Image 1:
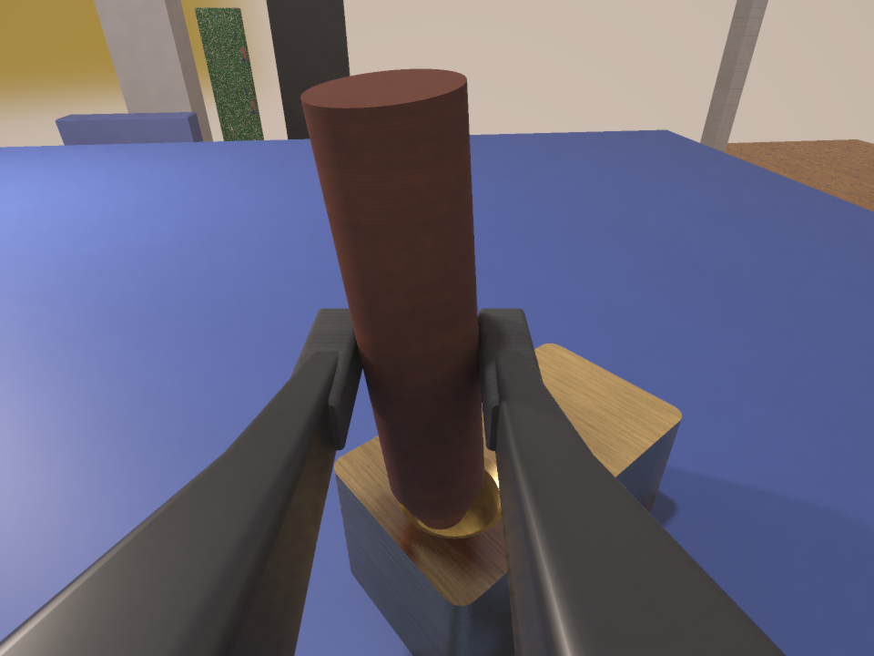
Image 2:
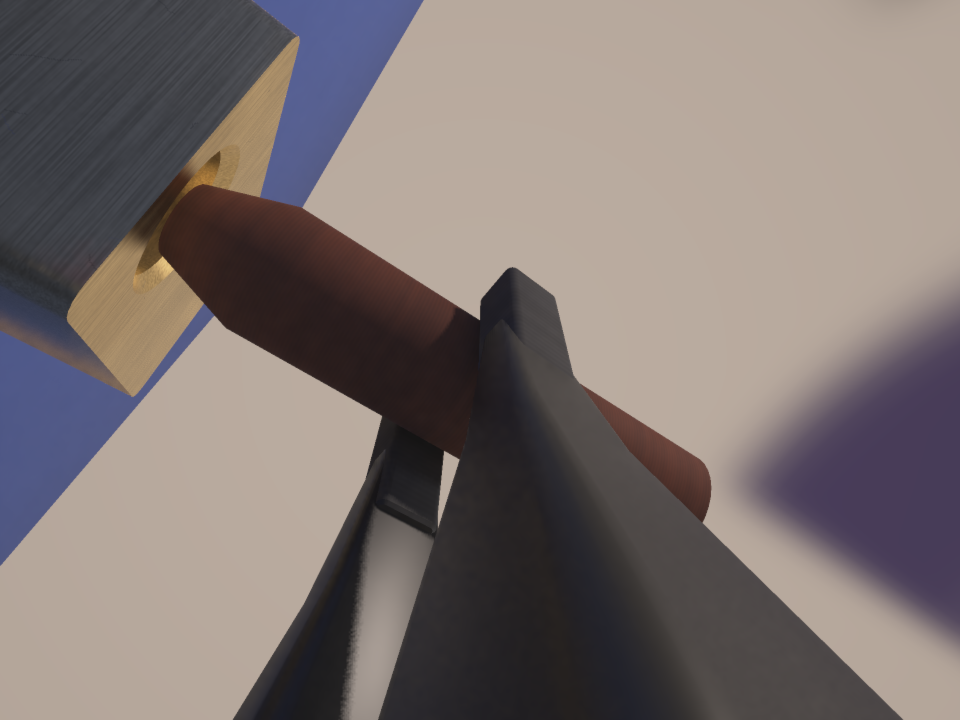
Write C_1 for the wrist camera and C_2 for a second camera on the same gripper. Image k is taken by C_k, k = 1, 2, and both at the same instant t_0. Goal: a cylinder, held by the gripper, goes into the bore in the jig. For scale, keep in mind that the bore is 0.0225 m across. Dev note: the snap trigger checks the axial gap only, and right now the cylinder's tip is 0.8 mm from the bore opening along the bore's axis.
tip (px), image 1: [441, 506]
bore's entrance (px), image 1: [453, 489]
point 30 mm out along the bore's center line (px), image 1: [454, 390]
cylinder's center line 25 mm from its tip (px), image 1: [431, 432]
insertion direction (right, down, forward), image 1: [0.00, 0.85, 0.53]
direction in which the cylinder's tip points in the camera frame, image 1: [0.08, 0.80, 0.60]
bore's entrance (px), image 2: [189, 220]
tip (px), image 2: [185, 220]
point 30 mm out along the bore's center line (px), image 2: [362, 328]
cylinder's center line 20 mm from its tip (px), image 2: [314, 297]
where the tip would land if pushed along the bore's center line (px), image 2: [179, 216]
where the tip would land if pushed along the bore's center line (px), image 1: [441, 508]
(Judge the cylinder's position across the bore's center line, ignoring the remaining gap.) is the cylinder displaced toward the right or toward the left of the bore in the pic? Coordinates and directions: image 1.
toward the left
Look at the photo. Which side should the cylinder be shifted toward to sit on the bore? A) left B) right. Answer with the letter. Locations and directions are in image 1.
B
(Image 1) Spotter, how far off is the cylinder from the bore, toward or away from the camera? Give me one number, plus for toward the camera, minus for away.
+5.5 mm
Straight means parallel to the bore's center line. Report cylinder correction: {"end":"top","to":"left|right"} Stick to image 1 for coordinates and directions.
{"end":"top","to":"right"}
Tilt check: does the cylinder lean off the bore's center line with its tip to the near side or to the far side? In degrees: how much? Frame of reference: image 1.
far side, 5°
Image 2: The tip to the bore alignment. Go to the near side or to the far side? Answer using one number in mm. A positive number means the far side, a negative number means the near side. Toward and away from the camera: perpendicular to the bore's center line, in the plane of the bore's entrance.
6.1
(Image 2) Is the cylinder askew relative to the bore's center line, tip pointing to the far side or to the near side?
far side
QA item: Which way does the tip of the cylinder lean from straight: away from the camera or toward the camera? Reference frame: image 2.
The tip leans 7° away from the camera.
